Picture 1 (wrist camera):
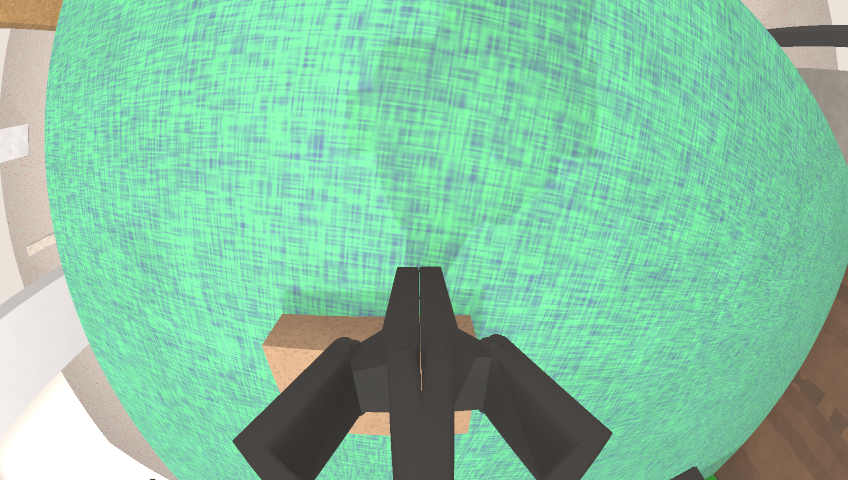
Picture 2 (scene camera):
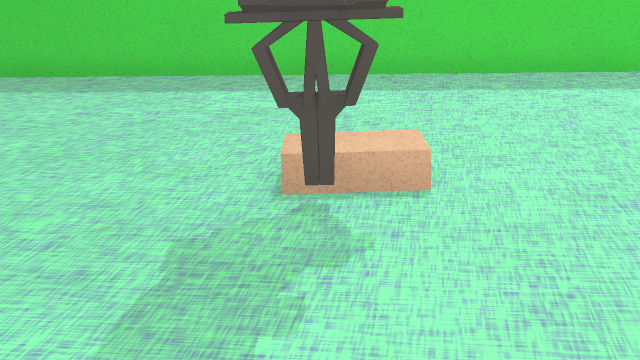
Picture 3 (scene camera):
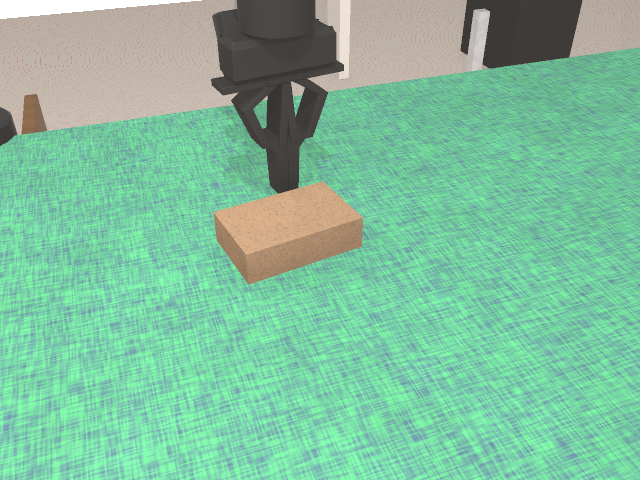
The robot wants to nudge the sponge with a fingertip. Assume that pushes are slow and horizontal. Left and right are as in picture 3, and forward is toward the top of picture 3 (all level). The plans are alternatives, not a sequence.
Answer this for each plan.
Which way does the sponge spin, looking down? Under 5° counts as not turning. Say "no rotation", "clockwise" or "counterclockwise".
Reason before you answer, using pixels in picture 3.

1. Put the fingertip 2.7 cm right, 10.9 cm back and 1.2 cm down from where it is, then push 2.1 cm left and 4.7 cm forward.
Center of mass: (288, 229)
Path: (313, 273) to (288, 238)
The line of the push goes through the center of mass.
That leaves almost no lever to turn it.
Answer: no rotation

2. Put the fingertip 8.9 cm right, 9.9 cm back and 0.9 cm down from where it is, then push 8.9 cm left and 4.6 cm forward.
Center of mass: (288, 229)
Path: (391, 262) to (282, 229)
Looking along the push, its line passes 0.6 cm right of the center of mass.
Pushing on the right turns it counterclockwise.
Answer: counterclockwise

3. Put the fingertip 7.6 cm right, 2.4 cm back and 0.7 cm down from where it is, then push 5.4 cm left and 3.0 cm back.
Center of mass: (288, 229)
Path: (368, 208) to (306, 228)
Looking along the push, its line passes 0.1 cm right of the center of mass.
That leaves almost no lever to turn it.
Answer: no rotation

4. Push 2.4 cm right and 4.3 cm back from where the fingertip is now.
Center of mass: (288, 229)
Path: (284, 188) to (309, 214)
Looking along the push, its line passes 2.5 cm left of the center of mass.
Pushing on the left turns it clockwise.
Answer: clockwise

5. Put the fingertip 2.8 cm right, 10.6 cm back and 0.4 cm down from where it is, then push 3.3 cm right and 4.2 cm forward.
Center of mass: (288, 229)
Path: (313, 261) to (353, 231)
Looking along the push, its line passes 4.3 cm right of the center of mass.
Pushing on the right turns it counterclockwise.
Answer: counterclockwise
